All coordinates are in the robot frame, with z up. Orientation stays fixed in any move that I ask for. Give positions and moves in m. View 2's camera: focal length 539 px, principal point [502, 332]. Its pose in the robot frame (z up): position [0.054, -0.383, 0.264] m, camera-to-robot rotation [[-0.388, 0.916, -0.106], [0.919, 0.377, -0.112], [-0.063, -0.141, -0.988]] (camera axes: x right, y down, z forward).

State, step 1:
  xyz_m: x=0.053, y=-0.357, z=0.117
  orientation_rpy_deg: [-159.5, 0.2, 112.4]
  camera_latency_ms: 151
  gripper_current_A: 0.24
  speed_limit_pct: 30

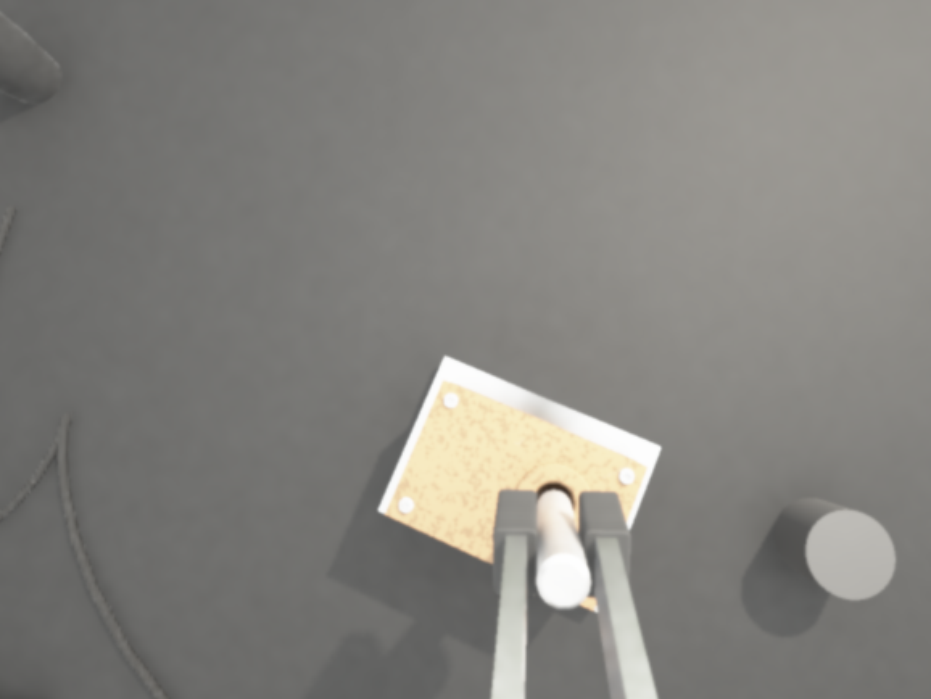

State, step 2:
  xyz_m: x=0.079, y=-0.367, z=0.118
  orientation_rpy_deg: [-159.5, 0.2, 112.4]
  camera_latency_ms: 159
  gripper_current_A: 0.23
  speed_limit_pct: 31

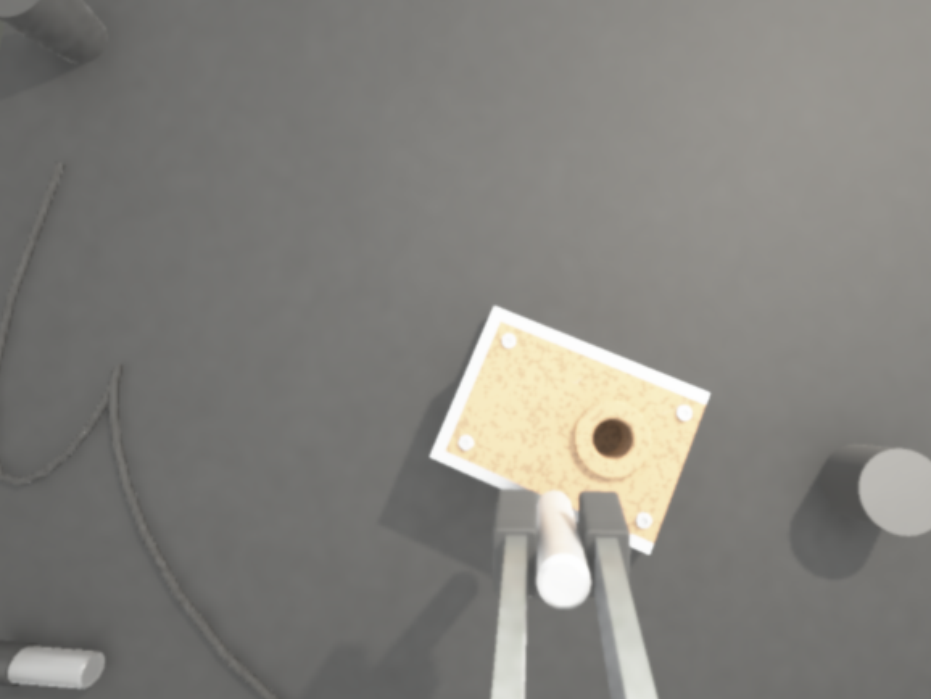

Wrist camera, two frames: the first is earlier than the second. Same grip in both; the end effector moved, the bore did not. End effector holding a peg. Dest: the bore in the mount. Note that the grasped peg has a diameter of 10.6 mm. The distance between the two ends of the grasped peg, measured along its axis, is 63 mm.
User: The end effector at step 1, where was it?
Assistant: x=0.053, y=-0.357, z=0.117
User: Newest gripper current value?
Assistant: 0.23 A
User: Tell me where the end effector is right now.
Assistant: x=0.079, y=-0.367, z=0.118
